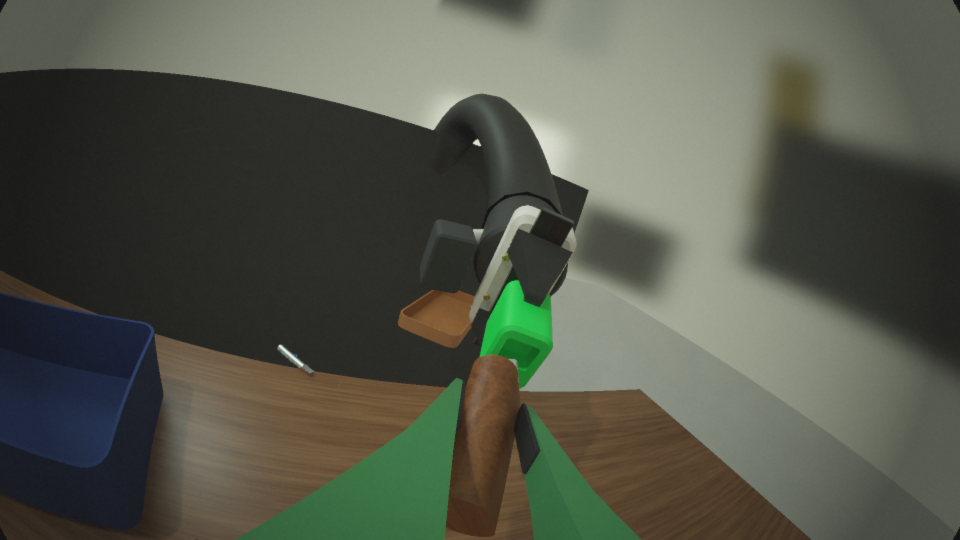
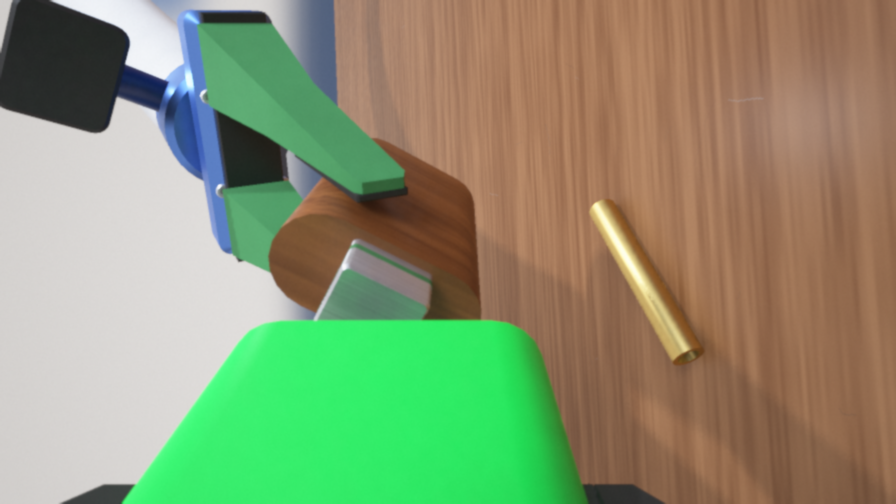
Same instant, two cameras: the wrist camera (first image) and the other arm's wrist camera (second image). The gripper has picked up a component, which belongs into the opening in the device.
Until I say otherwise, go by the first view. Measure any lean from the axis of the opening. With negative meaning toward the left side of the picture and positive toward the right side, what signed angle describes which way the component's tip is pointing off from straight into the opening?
+3.9°
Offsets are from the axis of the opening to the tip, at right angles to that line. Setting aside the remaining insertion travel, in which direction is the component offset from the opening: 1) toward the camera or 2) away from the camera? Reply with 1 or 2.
1
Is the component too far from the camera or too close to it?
Too close to the camera, by 1.2 mm.
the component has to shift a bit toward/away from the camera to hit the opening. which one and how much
away, 1.2 mm
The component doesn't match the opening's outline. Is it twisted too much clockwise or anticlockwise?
anticlockwise
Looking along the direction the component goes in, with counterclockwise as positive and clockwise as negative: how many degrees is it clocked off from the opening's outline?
28.6°
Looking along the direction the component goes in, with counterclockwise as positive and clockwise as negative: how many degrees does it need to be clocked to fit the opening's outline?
-28.6°
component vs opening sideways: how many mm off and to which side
6.7 mm, left
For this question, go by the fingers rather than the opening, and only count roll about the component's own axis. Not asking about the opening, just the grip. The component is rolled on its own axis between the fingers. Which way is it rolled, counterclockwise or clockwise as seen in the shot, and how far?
Counterclockwise, 28.0°
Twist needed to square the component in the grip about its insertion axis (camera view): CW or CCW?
CW
